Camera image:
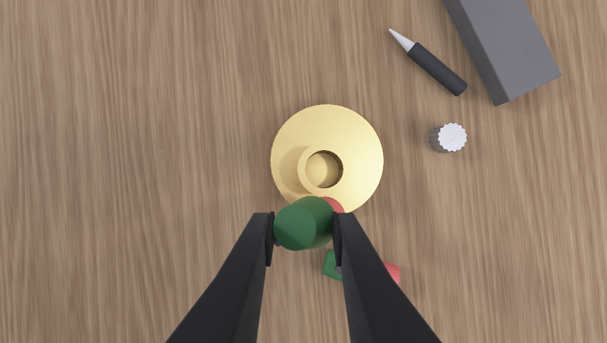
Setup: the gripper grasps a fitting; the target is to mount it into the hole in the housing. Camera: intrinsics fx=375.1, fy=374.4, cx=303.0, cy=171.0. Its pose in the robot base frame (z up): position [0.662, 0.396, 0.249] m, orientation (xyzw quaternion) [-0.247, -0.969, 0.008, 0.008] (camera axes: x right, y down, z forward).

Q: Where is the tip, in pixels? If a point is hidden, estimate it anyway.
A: x=325, y=217
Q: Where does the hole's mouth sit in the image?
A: x=324, y=169
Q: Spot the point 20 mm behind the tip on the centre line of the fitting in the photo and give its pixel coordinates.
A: x=313, y=221
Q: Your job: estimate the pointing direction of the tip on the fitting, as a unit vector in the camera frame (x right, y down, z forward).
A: [0.30, 0.03, 0.95]
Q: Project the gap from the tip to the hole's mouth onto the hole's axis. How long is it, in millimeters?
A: Unclear from nearly end-on: roughly 20 to 41 mm. A look from the side would settle it.
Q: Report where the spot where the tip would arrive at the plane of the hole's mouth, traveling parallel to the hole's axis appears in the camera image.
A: x=322, y=212
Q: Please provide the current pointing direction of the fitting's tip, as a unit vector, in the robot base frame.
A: [-0.27, 0.16, -0.95]
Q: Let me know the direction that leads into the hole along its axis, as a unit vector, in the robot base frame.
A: [0.00, 0.00, -1.00]
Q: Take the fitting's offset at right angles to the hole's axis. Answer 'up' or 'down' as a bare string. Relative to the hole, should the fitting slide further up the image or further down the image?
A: up
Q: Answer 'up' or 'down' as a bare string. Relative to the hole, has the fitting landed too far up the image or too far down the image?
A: down
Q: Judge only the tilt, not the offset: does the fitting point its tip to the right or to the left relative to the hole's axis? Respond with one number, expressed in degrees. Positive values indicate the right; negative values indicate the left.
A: 18
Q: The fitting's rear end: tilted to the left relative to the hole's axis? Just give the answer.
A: yes
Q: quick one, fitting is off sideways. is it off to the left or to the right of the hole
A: to the left
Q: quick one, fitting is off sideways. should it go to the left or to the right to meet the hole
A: to the right
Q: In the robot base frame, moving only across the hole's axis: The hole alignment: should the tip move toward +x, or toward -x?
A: -x
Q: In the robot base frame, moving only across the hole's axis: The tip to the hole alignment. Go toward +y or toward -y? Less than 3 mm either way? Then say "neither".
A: -y
